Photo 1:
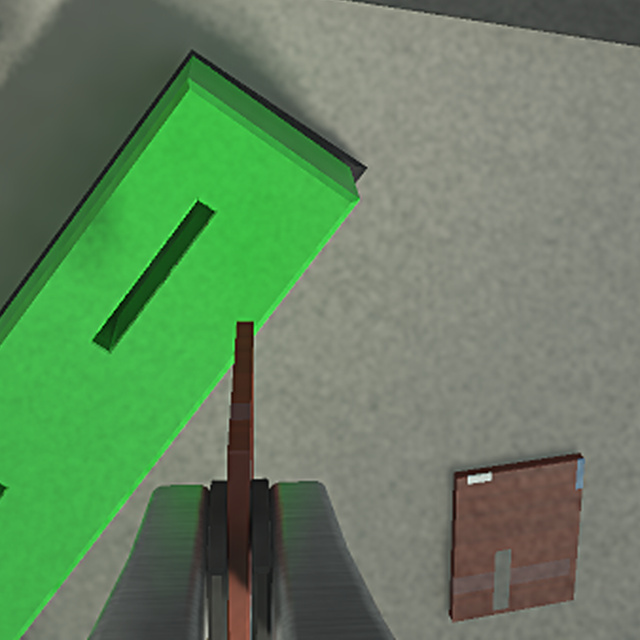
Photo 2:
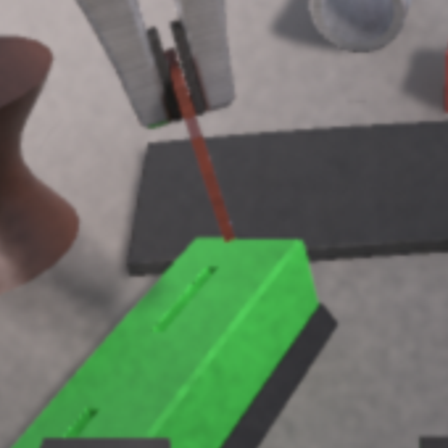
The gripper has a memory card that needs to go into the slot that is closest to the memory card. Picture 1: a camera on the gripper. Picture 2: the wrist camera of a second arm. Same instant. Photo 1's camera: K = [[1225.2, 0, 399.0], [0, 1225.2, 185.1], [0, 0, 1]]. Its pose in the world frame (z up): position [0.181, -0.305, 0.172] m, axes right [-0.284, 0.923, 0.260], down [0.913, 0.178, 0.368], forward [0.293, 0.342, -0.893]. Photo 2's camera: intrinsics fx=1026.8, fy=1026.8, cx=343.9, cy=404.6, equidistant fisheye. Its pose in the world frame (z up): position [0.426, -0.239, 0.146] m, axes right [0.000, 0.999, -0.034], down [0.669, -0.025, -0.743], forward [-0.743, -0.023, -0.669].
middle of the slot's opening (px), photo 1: (152, 277)
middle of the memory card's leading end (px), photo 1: (245, 411)
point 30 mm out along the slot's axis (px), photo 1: (134, 369)
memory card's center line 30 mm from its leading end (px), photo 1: (238, 550)
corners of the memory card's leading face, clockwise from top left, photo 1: (236, 320), (254, 320), (253, 498), (236, 498)
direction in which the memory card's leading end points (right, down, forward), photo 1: [-0.10, -0.28, 0.95]
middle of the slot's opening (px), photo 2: (186, 297)
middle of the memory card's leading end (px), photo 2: (222, 214)
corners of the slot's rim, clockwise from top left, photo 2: (207, 266), (218, 266), (163, 331), (151, 331)
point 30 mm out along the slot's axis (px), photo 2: (145, 173)
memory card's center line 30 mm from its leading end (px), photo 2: (177, 75)
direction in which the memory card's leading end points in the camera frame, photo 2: [0.22, 0.76, 0.62]
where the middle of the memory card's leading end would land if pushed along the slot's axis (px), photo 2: (248, 303)
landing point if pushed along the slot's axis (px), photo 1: (244, 344)
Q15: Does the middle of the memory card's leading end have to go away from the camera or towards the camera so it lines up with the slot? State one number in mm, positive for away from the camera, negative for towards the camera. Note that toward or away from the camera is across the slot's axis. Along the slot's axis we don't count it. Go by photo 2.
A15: 10.3
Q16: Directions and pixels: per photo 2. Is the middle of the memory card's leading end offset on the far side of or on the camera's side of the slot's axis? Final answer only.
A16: camera's side
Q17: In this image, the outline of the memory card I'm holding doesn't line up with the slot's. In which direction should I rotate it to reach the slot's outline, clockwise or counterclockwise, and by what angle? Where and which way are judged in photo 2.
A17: Clockwise, 35.7°.
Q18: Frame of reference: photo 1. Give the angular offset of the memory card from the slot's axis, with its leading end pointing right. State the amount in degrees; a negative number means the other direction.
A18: 1.3
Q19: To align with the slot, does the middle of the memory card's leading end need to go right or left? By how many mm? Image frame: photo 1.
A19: left, 13.1 mm
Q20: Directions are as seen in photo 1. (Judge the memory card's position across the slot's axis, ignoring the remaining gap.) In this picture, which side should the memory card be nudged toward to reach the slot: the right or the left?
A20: It should be nudged toward the left.
